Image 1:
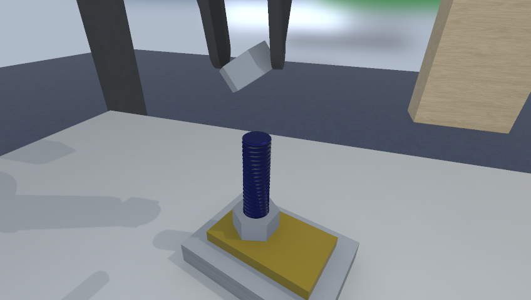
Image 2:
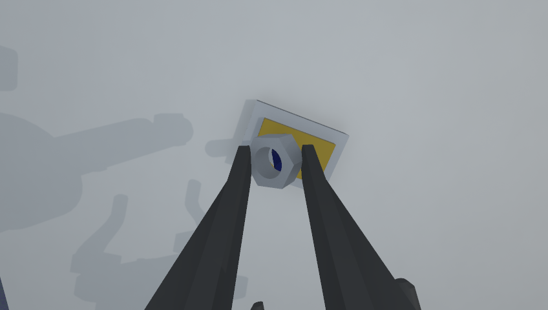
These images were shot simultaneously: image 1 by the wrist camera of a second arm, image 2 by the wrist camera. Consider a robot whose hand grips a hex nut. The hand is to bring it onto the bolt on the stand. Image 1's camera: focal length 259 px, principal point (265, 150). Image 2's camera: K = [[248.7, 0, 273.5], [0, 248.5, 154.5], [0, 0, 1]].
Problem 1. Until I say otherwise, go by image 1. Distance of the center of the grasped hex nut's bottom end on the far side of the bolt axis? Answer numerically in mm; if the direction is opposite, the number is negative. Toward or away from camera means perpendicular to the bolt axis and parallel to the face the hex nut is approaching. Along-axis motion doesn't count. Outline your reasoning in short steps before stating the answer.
Image 1: leading end at (255, 79), bolt at (256, 137)
Image 2: leading end at (281, 157), bolt at (286, 171)
Let g be the gap along the axis, d the offset away from image 1's camera, and s the offset to the right in image 1
s ≈ -1.1 mm
In image 1 it looks 31.2 mm out along the axis: 0.9 g + 0.44 d = 31.2
In image 2 it looks -8.4 mm out along the axis: 0.35 g - 0.94 d + 0.02 s = -8.4
Solving: g = 25.6 mm, d = 18.5 mm
Final answer: 18.5
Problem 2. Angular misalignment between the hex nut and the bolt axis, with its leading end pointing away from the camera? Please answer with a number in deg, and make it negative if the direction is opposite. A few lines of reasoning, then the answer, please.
If it were straight, the hex nut would be seen about 76° from end-on
It's seen about 88° from end-on
Its rear end leans 88 - 76 = 12° farther from the camera, so its leading end points closer to the camera
Final answer: -12
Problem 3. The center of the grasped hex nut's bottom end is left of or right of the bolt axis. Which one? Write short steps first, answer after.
Leading end at (255, 79), bolt at (256, 137)
Gap along the axis ≈ 25.6 mm
Pushed straight on, it lands at (254, 123)
Its miss has a component of 2.1 px left
Scale that way ≈ 1.8 px/mm
Offset = 2.1 / 1.8 = 1.2 mm
Final answer: left
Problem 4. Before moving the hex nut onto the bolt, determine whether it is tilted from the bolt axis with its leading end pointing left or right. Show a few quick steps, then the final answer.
Leading end at (255, 79)
10 mm back along its center line: (244, 62)
If it were straight, that would be at (255, 59)
The difference has a component of 10.3 px left
At about 1.91 px/mm, that's 10.3 / 1.91 = 5.4 mm
Its rear end leans asin(5.4 / 10) = 33° that way, so its leading end points right
Final answer: right
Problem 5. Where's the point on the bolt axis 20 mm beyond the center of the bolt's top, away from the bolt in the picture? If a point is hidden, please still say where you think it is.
(257, 100)
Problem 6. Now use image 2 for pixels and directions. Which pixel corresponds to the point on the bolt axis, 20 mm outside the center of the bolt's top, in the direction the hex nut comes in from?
(289, 183)
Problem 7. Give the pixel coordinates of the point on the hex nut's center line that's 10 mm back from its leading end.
(271, 161)
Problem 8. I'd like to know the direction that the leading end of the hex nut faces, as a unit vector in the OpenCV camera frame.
[0.52, -0.21, 0.83]
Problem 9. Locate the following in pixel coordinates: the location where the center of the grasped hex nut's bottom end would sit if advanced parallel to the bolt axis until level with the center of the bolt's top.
(278, 146)
